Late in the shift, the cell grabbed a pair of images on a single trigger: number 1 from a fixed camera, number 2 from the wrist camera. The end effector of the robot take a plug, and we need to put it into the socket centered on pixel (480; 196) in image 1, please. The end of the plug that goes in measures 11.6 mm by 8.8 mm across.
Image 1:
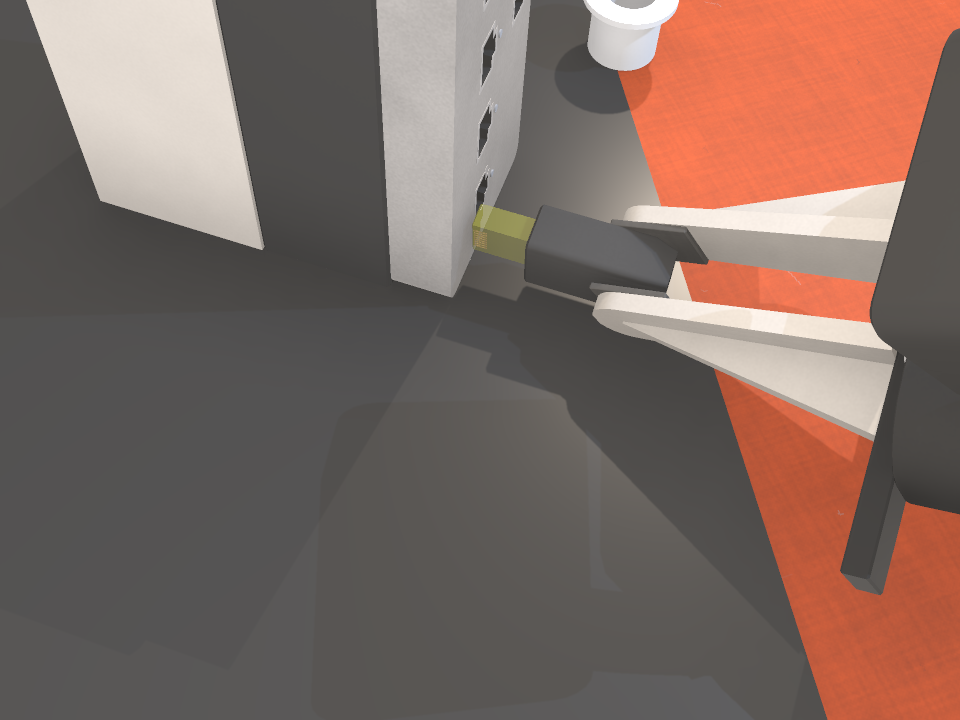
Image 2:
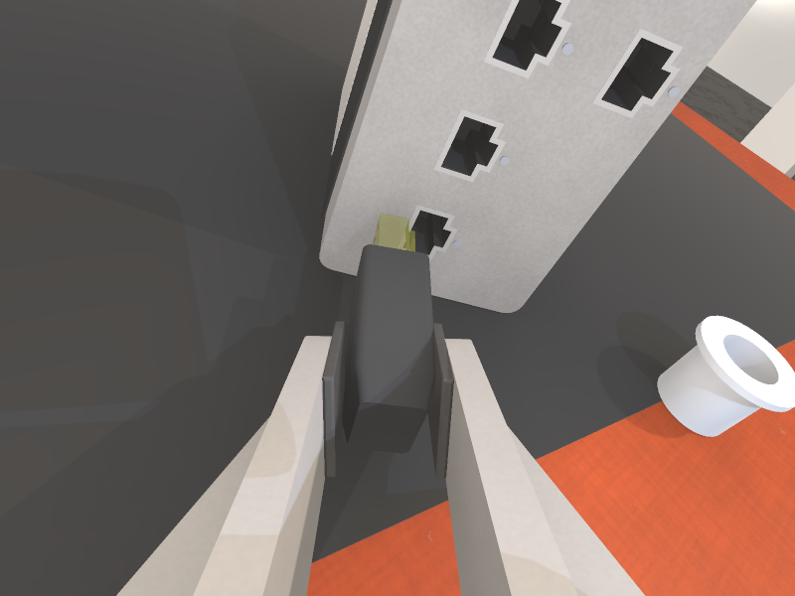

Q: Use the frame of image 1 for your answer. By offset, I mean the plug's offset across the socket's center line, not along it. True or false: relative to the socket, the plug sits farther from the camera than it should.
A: False
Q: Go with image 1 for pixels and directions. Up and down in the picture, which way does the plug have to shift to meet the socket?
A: Up
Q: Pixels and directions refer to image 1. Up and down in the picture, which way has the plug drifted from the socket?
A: Down
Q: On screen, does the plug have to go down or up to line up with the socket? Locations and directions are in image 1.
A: Up
